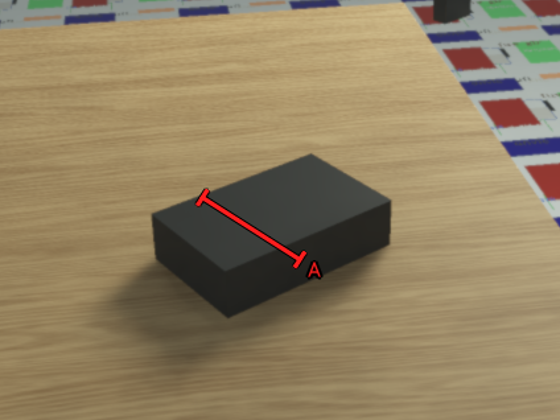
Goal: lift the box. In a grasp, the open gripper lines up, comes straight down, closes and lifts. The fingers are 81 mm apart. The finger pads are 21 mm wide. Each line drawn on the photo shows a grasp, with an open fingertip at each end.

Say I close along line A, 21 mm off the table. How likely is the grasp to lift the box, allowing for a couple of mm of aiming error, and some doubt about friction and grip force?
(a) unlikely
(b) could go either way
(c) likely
c
